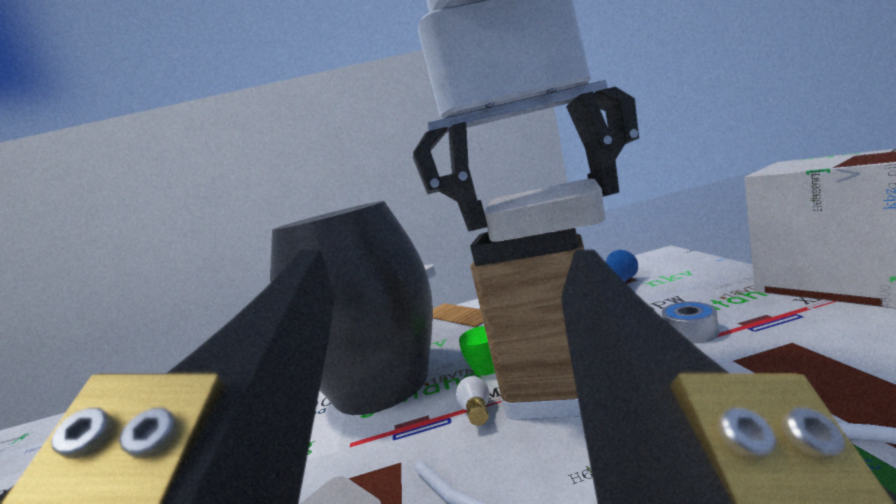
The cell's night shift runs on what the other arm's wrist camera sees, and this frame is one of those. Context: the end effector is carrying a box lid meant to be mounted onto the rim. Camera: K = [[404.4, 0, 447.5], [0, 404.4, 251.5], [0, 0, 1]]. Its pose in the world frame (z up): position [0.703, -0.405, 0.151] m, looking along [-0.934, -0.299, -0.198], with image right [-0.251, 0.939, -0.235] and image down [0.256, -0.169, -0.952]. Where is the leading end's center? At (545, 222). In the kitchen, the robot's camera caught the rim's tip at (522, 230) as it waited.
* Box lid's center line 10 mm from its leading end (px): (542, 205)
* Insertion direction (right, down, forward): [0.23, 0.95, 0.20]
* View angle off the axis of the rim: 79°
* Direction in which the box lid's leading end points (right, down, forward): [0.25, 0.93, 0.28]
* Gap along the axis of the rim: 2.7 mm
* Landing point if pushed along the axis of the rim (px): (546, 227)
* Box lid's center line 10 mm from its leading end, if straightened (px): (542, 204)
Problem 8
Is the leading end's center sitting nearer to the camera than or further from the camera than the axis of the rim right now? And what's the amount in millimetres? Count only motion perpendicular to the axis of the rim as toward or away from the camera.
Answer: Can't tell exactly from this view: probably between 11.0 mm nearer and 2.0 mm further. I'd look again from closer, or from another side.
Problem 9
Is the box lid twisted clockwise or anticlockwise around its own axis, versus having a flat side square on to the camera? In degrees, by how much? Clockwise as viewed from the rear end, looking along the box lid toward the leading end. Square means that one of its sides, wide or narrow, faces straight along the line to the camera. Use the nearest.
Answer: 2° clockwise
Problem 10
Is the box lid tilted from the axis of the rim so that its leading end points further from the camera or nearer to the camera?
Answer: Further
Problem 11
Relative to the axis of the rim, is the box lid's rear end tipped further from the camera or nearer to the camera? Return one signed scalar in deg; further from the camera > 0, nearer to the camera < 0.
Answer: -5
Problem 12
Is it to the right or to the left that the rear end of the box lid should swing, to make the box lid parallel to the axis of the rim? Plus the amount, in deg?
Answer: 0°
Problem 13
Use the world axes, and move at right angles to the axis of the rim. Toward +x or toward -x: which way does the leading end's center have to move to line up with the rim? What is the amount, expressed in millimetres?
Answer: Hard to tell from this view: somewhere between 7.0 mm -x and 5.0 mm +x. A closer look or another angle would help.
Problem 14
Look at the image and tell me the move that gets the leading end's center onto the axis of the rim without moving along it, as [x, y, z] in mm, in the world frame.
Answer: [-2.5, -13.5, 0.0]
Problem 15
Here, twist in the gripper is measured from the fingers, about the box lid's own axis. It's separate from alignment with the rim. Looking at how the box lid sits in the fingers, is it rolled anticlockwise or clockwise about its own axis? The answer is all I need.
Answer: Clockwise
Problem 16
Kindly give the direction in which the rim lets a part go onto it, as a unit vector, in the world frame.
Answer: [0.00, 0.00, -1.00]
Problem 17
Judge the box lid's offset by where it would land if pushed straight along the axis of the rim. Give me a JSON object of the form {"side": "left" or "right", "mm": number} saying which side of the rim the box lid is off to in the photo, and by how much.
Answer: {"side": "right", "mm": 13.2}
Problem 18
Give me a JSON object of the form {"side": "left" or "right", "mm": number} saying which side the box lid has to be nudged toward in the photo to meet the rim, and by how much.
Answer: {"side": "left", "mm": 13.2}
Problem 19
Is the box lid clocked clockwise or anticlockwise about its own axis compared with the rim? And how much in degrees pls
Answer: 1° anticlockwise
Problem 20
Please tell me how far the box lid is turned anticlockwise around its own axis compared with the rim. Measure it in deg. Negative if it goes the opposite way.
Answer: +1
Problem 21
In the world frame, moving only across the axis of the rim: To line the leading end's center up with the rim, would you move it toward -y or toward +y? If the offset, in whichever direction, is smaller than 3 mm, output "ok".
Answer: -y
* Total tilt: 5°
